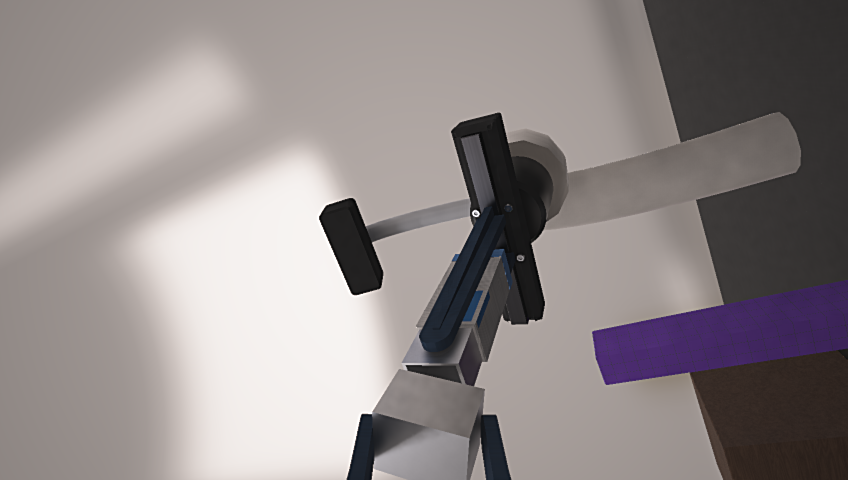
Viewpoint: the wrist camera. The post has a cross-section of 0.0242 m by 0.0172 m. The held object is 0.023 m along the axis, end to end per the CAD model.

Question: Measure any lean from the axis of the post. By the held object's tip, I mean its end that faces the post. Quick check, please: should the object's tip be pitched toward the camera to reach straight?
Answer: Yes

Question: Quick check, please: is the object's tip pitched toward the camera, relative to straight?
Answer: No

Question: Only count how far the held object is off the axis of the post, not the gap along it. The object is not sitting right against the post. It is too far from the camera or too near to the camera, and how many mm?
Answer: Too near to the camera, by 4.5 mm.

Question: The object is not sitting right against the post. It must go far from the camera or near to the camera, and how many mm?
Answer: Far from the camera, by 4.5 mm.

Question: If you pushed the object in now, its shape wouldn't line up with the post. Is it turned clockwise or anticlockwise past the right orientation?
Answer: It's turned clockwise past it.

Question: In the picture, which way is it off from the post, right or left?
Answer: right

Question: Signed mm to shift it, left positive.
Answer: 5.0 mm

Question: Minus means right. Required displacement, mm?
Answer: 5.0 mm
